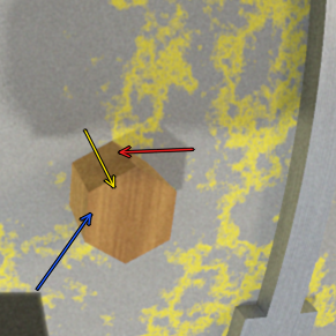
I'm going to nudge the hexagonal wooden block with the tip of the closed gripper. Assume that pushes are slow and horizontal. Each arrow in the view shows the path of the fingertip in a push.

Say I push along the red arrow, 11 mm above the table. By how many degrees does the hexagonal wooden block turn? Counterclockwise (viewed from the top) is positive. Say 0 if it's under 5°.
34
